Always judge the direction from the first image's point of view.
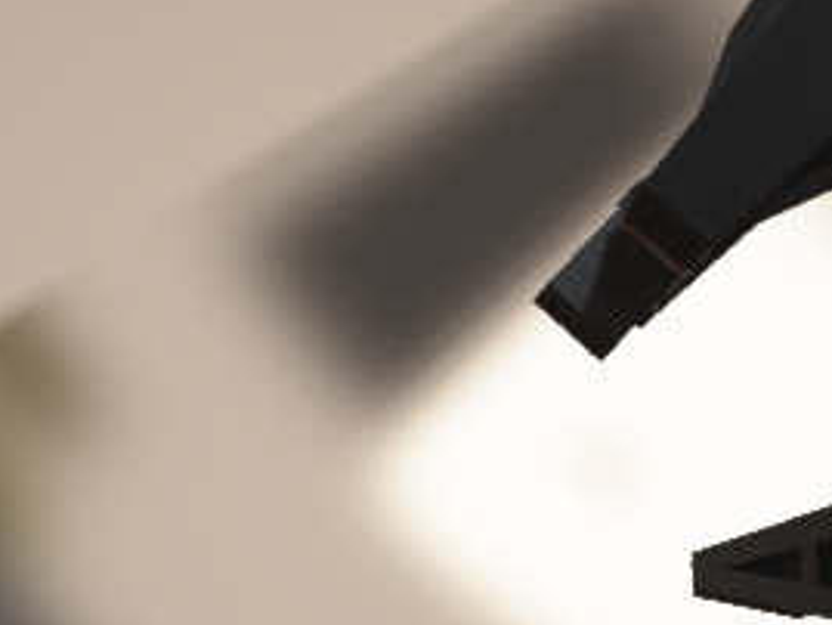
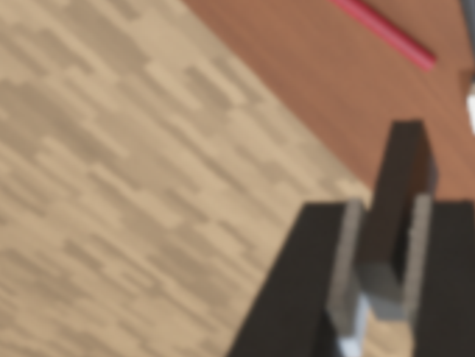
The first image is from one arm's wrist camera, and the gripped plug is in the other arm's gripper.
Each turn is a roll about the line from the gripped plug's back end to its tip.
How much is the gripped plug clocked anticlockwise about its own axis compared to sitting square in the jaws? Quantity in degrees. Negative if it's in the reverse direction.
-5

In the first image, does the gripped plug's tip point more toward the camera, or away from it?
Toward
